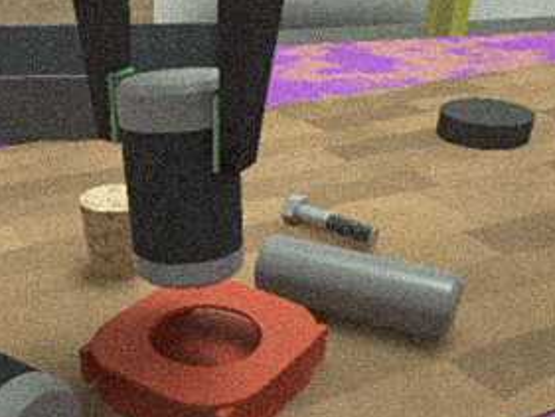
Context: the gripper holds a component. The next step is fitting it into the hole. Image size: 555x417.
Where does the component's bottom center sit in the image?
(189, 269)
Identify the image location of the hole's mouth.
(205, 333)
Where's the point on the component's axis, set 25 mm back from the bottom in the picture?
(184, 190)
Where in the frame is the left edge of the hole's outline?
(148, 333)
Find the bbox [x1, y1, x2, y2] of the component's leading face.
[142, 252, 237, 289]
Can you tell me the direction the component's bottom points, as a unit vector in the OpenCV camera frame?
[0.07, 0.87, 0.48]
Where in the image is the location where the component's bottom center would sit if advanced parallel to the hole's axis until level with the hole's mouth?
(190, 324)
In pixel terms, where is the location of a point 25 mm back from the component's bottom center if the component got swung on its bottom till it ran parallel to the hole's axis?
(189, 193)
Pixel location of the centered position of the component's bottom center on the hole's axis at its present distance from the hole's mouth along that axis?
(205, 278)
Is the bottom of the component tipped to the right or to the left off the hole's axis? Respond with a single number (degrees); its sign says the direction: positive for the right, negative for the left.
3
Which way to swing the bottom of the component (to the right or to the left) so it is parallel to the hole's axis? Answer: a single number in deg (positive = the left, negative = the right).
3
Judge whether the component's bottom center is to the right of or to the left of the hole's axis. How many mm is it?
4.9 mm left
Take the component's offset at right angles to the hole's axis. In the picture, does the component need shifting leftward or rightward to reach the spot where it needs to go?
It needs shifting rightward.
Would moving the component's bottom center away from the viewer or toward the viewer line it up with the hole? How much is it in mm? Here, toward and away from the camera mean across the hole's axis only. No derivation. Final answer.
5.6 mm toward
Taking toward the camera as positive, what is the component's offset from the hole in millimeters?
-5.6 mm
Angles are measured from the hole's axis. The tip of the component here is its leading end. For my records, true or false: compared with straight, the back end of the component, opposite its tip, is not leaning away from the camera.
False
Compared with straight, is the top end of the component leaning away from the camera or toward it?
Away
